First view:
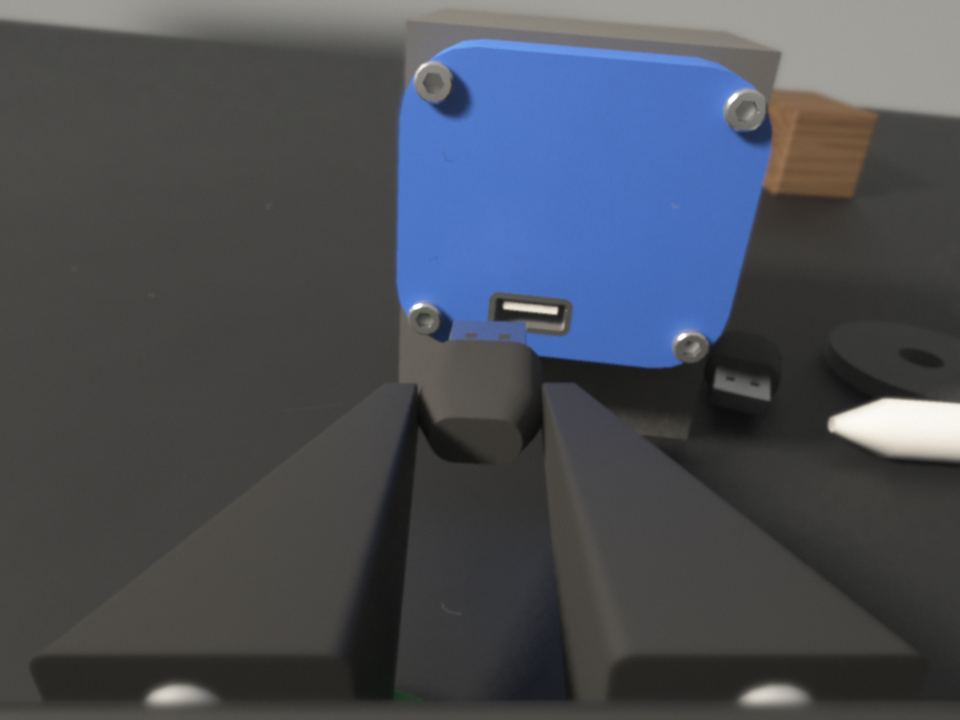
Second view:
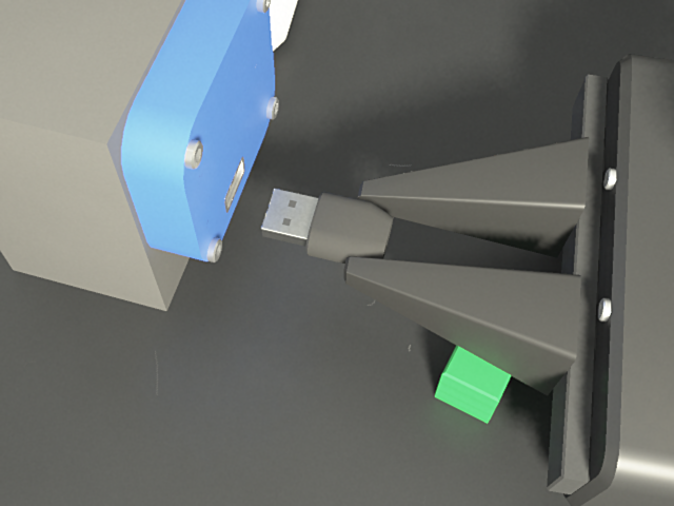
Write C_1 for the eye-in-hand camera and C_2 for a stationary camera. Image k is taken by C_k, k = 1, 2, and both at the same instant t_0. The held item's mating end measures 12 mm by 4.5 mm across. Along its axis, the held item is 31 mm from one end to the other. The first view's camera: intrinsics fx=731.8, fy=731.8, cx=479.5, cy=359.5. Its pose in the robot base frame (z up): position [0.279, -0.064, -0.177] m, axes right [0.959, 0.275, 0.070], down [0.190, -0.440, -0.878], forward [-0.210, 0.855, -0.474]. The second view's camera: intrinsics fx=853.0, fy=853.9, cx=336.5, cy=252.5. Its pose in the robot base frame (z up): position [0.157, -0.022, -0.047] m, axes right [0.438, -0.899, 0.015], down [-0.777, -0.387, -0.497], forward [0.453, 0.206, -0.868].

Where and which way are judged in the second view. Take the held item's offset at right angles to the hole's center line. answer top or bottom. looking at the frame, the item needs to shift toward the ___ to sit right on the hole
top

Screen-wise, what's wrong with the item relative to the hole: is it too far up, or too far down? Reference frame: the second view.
It's too far down on the screen.

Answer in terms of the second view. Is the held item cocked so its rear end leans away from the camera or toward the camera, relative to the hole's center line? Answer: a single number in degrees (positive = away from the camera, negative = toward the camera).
1.3

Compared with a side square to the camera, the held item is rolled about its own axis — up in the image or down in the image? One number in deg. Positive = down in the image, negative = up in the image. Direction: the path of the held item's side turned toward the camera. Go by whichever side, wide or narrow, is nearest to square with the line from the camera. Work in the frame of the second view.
-26.8

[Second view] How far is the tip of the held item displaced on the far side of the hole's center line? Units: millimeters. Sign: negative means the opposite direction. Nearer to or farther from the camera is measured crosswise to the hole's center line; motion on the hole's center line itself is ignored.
-4.0

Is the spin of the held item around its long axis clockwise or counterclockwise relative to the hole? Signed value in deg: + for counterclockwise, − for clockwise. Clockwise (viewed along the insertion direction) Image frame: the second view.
4.0

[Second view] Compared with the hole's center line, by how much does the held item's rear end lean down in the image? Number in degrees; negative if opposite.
-1.1

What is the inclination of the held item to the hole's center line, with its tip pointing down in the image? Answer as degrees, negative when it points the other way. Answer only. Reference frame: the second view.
1.1
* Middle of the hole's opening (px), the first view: [529, 314]
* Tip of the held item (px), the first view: [490, 332]
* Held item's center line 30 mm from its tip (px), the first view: [476, 436]
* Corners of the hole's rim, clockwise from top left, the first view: [495, 297], [566, 305], [563, 331], [493, 323]
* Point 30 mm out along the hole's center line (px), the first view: [521, 401]
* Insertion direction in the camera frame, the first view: [0.10, -0.47, 0.88]
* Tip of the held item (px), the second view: [268, 212]
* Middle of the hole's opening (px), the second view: [234, 184]
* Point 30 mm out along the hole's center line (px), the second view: [346, 212]
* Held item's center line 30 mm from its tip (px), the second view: [383, 238]
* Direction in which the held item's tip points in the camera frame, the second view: [-0.97, -0.22, 0.10]
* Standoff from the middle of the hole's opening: 11.1 mm
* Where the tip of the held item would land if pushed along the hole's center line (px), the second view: [226, 201]
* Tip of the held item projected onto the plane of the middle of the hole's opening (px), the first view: [495, 305]
